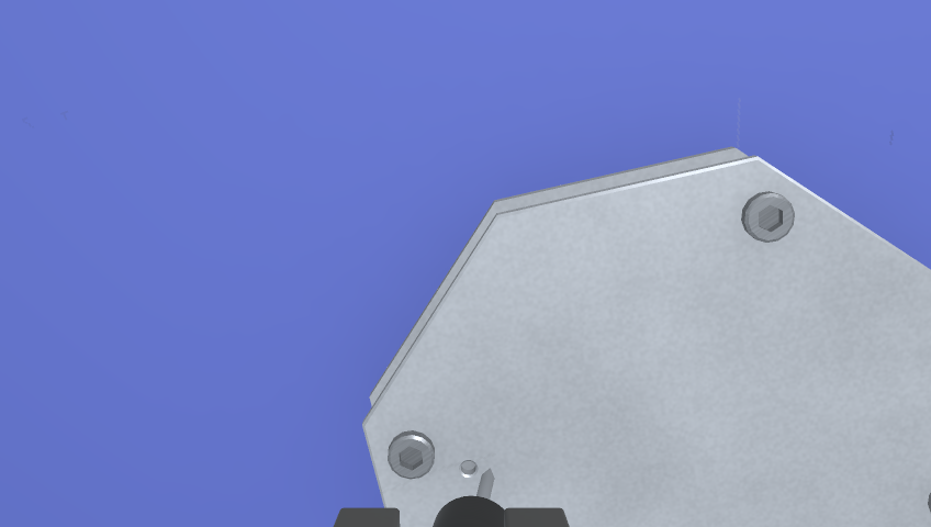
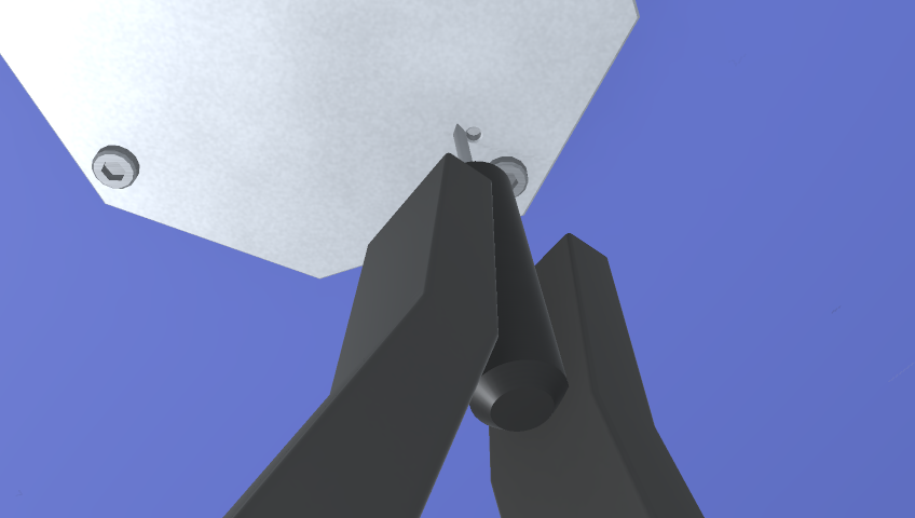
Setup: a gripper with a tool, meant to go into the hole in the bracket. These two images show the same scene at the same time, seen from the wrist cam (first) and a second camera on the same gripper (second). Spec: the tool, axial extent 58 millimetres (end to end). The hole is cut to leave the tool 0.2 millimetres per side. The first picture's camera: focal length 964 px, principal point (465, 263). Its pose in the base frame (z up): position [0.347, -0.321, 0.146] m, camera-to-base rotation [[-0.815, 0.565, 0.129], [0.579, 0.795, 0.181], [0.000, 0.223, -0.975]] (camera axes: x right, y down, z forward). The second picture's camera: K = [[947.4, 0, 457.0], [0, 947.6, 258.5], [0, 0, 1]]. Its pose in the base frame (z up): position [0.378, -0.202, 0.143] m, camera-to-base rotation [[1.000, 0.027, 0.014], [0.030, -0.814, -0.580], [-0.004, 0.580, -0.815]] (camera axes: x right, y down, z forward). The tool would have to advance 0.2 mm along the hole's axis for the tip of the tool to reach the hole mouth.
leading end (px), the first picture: (489, 469)
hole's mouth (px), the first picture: (468, 468)
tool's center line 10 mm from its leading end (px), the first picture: (482, 501)
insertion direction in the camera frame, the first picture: [0.00, -0.22, 0.97]
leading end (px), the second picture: (457, 124)
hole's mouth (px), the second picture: (473, 135)
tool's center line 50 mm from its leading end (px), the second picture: (509, 355)
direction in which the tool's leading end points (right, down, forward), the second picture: [-0.12, -0.62, 0.77]
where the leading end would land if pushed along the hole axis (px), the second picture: (457, 123)
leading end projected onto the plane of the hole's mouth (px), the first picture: (489, 468)
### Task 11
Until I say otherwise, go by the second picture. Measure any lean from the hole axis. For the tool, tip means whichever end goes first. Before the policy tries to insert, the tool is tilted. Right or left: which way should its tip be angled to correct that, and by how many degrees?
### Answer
Right, 7 degrees
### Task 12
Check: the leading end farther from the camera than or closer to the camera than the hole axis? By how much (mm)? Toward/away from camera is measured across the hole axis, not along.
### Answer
closer, 1.9 mm
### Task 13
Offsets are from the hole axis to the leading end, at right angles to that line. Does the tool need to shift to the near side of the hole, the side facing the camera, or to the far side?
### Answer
far
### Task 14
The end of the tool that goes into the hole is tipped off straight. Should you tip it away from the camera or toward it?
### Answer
away
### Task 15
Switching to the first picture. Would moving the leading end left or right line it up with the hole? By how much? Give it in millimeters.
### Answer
left, 3.2 mm
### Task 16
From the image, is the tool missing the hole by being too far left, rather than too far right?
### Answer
No
